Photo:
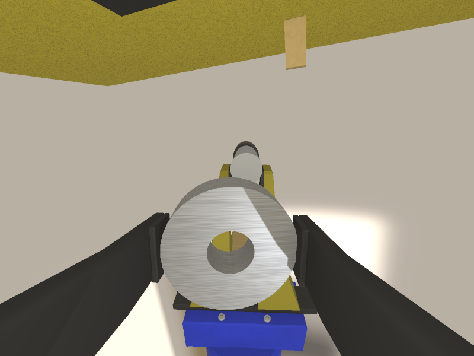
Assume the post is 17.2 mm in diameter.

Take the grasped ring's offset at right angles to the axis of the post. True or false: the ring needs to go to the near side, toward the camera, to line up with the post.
True
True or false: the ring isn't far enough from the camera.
False
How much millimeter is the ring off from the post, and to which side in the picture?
5 mm to the left
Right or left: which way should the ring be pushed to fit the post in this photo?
It should be pushed to the right.
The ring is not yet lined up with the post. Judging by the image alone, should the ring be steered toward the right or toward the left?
Toward the right
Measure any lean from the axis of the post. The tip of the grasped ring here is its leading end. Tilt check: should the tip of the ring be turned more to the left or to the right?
right
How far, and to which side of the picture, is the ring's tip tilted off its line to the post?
7° to the left
